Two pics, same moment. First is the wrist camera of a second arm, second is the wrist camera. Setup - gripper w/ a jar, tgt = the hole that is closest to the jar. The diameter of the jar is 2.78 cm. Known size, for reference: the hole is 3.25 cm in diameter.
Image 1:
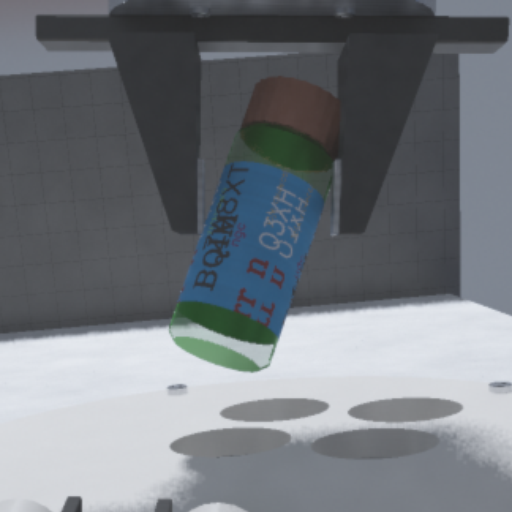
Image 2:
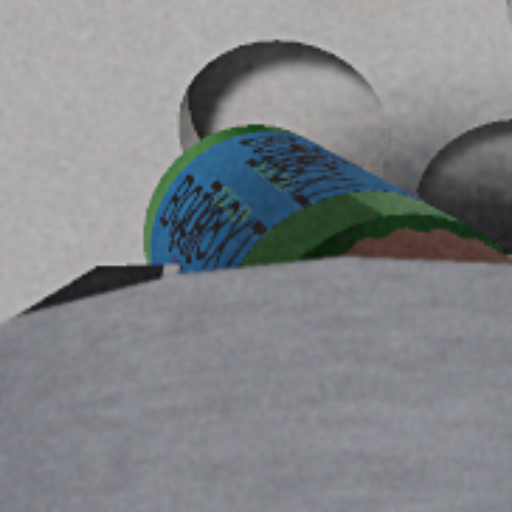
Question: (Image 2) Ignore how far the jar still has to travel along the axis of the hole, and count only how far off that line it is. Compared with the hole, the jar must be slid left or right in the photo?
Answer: Right
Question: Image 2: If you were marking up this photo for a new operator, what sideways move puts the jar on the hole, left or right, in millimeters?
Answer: Right, 1.8 mm
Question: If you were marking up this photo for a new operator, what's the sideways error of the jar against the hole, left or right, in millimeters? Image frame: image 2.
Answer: Left, 1.8 mm
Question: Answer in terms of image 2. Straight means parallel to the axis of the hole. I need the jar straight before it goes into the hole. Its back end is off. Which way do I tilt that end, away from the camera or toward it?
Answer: Away from the camera.
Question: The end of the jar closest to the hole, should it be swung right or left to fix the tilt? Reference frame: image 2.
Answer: It should be swung right.
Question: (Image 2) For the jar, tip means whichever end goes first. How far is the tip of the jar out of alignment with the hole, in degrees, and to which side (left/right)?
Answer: 16 degrees, left
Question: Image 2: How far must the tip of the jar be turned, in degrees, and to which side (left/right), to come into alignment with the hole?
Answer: 16 degrees, right
